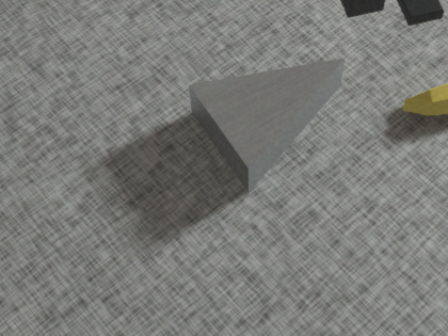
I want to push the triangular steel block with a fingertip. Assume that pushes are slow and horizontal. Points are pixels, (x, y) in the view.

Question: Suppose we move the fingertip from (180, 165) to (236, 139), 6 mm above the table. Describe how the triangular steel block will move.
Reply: It slides along with almost no turn.
